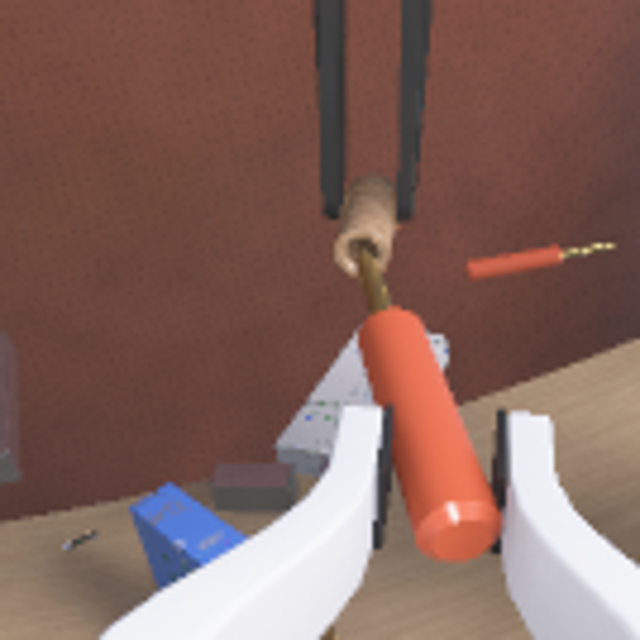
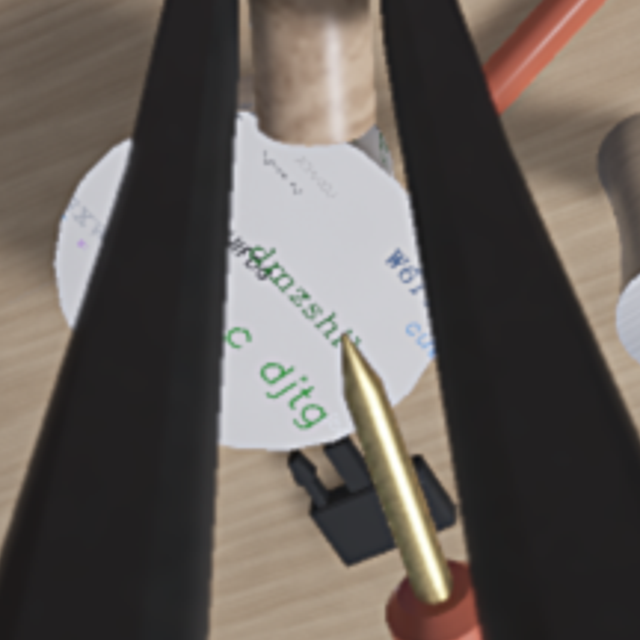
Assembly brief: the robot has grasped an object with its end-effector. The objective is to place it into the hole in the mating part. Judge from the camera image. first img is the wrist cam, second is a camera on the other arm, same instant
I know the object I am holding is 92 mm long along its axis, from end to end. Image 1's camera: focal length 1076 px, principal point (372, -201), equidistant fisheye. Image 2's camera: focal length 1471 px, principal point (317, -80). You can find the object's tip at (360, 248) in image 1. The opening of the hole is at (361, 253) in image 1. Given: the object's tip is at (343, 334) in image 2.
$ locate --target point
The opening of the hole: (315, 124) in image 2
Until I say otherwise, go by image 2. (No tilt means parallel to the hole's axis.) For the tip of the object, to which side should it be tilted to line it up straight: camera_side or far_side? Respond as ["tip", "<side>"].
["tip", "far_side"]
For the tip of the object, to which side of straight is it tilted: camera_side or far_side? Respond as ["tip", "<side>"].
["tip", "camera_side"]
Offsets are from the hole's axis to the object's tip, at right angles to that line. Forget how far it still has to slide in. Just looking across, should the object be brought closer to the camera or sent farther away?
farther away
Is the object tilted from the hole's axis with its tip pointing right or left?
left
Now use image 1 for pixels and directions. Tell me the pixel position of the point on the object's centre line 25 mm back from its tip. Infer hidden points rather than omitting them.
(380, 307)
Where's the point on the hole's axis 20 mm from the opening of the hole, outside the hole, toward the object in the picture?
(351, 293)
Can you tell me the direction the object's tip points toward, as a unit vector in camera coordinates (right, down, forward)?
[-0.16, -0.07, 0.98]
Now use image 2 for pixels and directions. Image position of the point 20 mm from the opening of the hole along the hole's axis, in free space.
(324, 291)
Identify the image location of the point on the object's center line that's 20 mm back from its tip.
(398, 488)
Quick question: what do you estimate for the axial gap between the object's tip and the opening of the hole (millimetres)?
19
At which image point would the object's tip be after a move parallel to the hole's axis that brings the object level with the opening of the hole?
(334, 164)
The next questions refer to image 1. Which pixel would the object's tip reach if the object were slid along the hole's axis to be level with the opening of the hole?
(369, 213)
